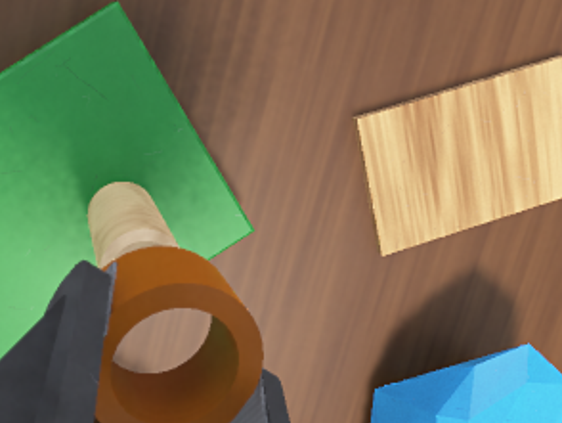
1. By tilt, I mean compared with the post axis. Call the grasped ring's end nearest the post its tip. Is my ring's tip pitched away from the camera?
No.
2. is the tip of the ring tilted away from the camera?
no
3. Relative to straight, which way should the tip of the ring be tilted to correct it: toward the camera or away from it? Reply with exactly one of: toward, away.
away
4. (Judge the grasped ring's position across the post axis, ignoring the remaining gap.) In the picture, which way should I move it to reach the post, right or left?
right
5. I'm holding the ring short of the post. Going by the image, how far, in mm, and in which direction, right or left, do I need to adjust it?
1.2 mm, right
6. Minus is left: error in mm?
-1.2 mm
